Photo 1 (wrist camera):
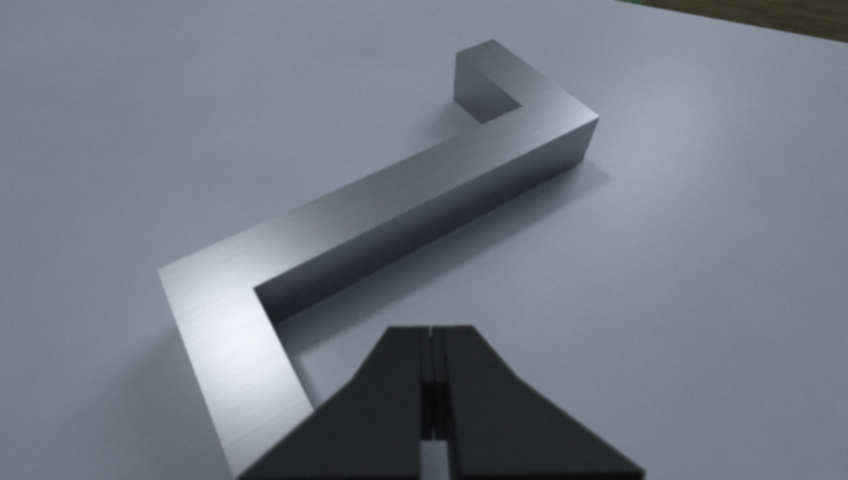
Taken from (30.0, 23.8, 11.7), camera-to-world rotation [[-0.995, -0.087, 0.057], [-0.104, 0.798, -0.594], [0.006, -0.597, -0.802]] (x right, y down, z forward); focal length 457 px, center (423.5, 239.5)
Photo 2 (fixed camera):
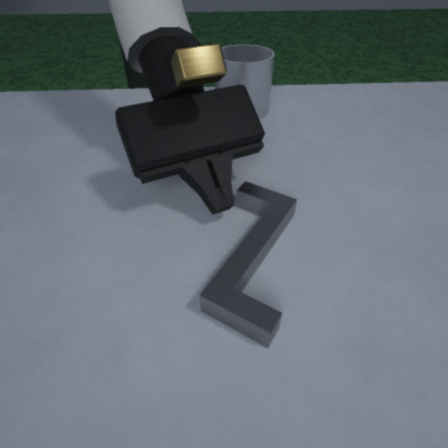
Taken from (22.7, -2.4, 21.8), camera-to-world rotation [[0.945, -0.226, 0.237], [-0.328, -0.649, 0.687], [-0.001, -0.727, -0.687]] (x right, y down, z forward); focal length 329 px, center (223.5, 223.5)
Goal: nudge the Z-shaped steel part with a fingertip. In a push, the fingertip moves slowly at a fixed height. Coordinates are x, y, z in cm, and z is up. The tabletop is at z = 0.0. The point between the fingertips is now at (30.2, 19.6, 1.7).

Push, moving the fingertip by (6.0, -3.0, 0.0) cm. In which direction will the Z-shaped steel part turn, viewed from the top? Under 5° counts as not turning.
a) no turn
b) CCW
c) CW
c

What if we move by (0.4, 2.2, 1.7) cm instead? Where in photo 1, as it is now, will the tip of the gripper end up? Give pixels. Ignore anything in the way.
(399, 429)

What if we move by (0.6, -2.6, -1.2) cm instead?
(416, 281)

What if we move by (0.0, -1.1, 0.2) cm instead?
(435, 304)
